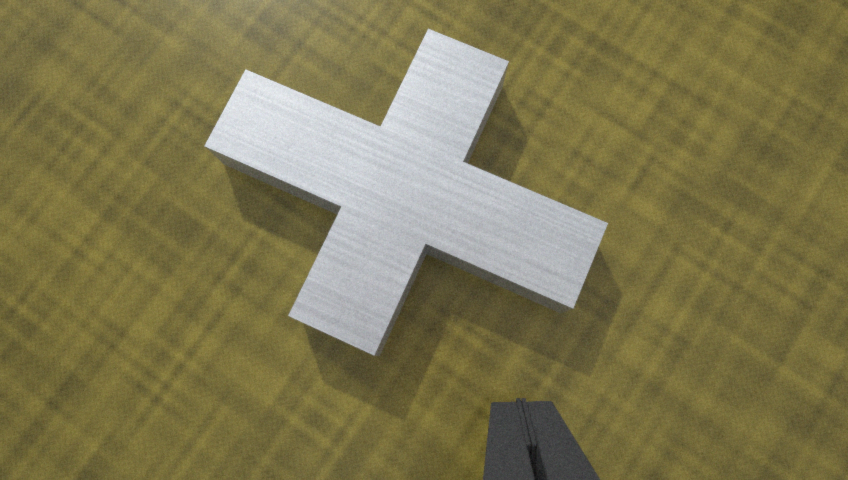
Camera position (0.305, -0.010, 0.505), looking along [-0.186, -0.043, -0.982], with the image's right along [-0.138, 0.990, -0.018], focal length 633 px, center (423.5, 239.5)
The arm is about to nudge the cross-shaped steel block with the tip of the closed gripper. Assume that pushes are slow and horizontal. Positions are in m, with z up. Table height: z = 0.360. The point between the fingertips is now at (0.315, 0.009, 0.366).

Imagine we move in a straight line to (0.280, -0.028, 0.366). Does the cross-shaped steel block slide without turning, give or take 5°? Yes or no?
No

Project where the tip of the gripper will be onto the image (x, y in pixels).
(372, 239)
